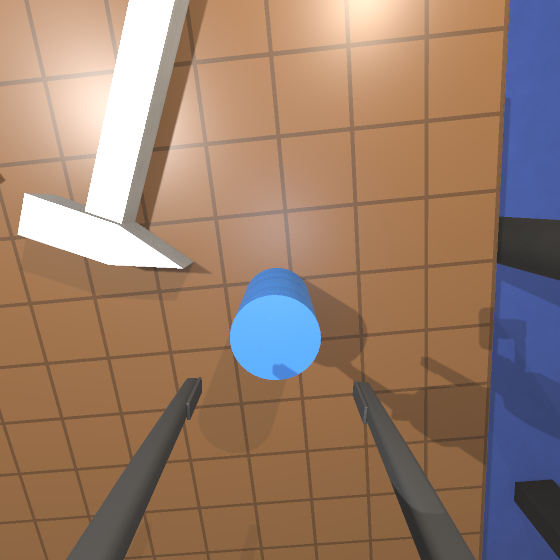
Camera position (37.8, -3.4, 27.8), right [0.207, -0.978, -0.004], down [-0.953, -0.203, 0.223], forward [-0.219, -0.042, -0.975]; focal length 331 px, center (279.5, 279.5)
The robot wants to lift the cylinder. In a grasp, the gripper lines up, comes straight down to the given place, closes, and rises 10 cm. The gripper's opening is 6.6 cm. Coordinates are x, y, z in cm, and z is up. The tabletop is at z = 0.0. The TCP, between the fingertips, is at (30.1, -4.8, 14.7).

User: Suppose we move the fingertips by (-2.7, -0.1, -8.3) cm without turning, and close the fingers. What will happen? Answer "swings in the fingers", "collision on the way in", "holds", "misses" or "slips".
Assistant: slips

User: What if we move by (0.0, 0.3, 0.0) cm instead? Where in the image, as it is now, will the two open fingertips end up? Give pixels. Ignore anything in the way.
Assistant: (194, 382) and (345, 386)

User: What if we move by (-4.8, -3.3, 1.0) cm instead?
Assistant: (252, 506) and (400, 509)
